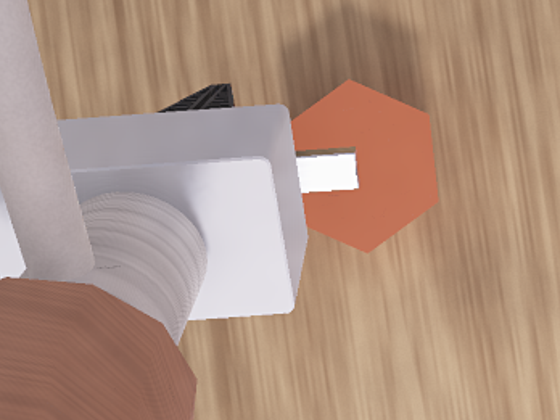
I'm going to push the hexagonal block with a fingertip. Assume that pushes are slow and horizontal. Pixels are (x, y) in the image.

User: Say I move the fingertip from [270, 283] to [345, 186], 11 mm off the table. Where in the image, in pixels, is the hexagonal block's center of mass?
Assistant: [361, 166]

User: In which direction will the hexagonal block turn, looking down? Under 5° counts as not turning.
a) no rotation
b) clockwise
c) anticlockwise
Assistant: a
